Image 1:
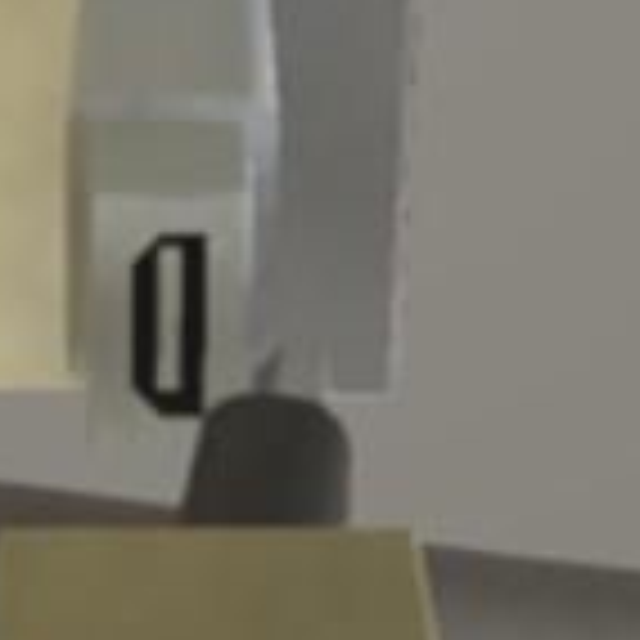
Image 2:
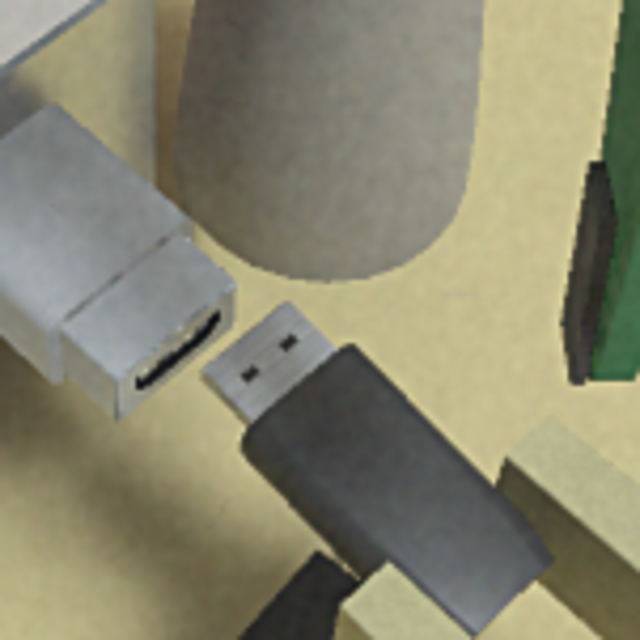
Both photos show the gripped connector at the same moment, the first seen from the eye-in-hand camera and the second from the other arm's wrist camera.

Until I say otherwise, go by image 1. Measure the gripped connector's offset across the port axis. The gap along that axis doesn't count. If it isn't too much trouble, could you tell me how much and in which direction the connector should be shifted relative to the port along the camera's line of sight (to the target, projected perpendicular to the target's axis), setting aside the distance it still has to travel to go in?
3.7 mm toward the camera

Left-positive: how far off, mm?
-7.8 mm

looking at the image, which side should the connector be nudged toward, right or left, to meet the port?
left

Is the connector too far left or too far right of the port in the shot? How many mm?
Right, 7.8 mm

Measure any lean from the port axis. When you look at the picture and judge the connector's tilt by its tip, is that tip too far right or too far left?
The tip is too far right.

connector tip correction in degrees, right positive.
-9

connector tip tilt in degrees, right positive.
9
